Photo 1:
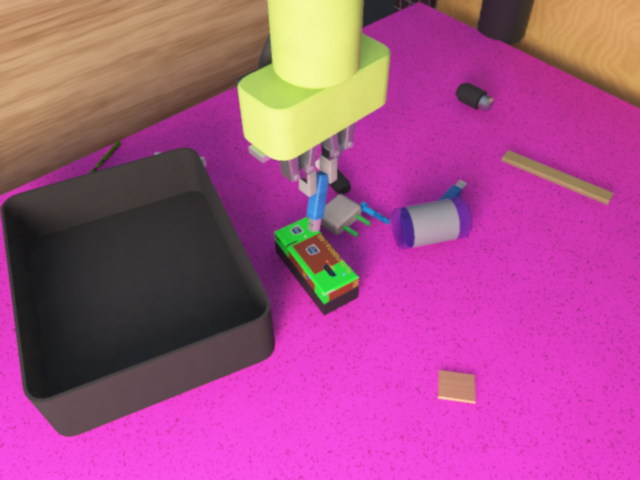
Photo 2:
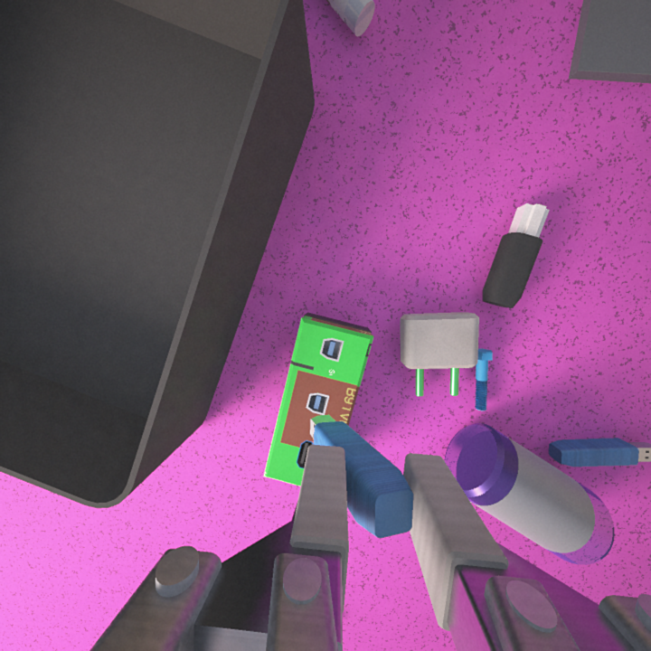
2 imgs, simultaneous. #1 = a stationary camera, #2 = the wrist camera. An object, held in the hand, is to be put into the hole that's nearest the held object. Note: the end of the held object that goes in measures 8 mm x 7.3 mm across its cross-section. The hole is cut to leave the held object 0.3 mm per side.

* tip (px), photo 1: (313, 229)
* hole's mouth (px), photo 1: (312, 249)
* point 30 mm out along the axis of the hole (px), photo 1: (311, 226)
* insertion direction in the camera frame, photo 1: [0.01, 0.66, 0.75]
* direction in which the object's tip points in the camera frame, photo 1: [-0.13, 0.88, 0.46]
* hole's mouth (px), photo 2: (317, 403)
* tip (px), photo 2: (319, 425)
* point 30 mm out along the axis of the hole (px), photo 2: (310, 438)
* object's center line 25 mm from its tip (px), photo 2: (344, 454)
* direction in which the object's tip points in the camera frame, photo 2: [-0.31, 0.04, 0.95]
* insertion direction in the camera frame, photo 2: [0.05, -0.12, 0.99]
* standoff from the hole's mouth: 23 mm
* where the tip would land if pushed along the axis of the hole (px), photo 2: (322, 400)
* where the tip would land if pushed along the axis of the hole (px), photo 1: (313, 247)
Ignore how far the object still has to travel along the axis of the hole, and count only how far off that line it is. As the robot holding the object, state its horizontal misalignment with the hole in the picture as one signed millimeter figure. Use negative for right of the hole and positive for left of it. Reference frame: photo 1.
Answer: -1 mm
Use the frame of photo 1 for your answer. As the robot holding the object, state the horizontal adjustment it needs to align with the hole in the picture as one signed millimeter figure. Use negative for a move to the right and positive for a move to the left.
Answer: +1 mm
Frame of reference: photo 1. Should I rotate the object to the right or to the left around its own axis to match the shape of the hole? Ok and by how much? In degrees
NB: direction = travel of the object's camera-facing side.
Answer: 10.4 degrees left
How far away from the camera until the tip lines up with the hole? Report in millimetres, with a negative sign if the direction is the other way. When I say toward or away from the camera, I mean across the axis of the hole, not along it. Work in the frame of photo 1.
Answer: -3
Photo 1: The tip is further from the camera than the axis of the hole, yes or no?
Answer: yes
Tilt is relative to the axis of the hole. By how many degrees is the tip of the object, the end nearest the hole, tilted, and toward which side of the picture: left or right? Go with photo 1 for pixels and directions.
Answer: 8.6° to the left
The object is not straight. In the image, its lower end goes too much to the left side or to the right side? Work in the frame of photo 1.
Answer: left
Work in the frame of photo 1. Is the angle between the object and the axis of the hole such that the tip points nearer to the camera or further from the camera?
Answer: nearer
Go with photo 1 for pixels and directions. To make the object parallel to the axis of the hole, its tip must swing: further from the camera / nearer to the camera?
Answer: further
